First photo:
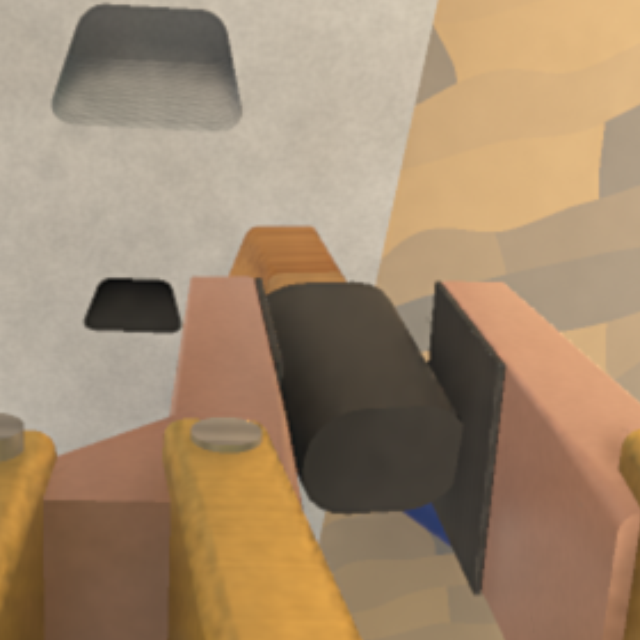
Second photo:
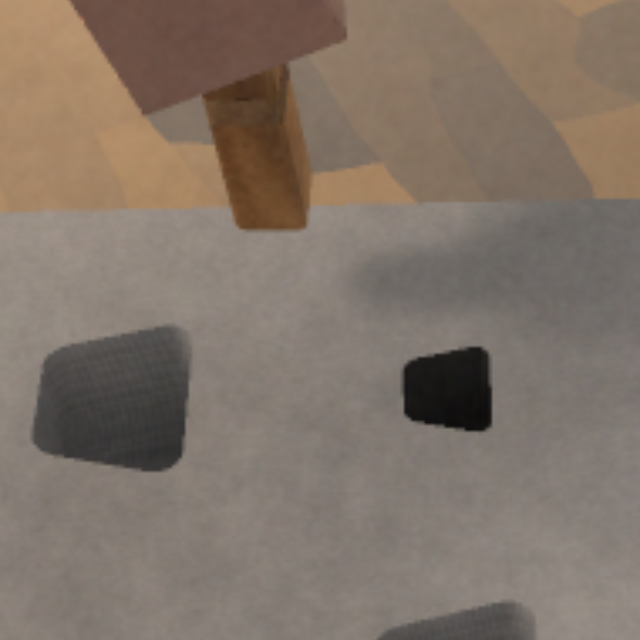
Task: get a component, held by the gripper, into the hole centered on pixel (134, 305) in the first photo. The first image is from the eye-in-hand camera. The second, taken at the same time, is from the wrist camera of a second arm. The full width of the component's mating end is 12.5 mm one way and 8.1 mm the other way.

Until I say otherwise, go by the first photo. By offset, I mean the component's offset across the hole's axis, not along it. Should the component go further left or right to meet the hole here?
left
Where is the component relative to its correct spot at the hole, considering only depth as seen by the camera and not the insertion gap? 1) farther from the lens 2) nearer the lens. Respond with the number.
2
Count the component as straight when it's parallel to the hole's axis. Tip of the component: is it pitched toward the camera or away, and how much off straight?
Away, 7°
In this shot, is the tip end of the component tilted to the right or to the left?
It's tilted to the left.
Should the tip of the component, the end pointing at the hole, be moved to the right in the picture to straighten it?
Yes
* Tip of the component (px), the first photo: [278, 254]
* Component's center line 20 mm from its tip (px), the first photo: [322, 339]
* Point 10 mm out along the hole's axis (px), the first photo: [134, 351]
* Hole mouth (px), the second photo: [447, 389]
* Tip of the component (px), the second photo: [274, 206]
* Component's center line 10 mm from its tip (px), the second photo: [254, 121]
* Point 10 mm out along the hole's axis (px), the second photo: [444, 316]
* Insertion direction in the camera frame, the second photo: [-0.01, 0.65, 0.76]
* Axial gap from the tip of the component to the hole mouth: 12 mm
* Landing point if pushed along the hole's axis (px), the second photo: [283, 294]
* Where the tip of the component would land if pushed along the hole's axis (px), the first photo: [268, 201]
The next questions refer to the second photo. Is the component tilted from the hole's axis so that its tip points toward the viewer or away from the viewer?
Toward
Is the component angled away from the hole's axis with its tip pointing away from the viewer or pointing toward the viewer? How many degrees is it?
Toward, 8°
